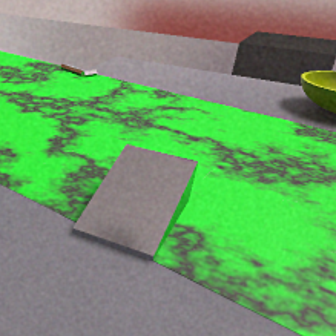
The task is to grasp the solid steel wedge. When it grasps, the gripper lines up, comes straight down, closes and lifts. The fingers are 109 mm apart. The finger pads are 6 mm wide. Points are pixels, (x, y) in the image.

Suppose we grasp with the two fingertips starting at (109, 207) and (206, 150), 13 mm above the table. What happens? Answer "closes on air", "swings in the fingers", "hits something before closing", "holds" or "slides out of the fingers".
slides out of the fingers
